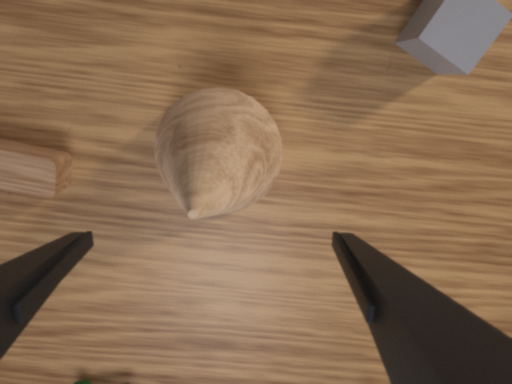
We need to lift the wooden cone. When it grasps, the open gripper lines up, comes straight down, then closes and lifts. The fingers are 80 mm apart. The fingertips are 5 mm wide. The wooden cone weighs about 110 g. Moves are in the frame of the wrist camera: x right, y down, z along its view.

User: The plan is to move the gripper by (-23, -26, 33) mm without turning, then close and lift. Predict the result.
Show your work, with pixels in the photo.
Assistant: Open fingertips: (74, 166) and (262, 166)
Their height above the table: 73 mm
Way in: clear.
The fingers overlap it by 15 mm from their tips.
They only catch its edge, so the first finger pushes it aside.
Answer: A finger catches its edge, and pushes it aside.

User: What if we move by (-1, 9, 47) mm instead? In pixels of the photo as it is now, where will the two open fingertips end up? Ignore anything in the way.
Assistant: (135, 243) and (308, 244)

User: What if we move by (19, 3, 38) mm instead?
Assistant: (174, 234) and (356, 234)
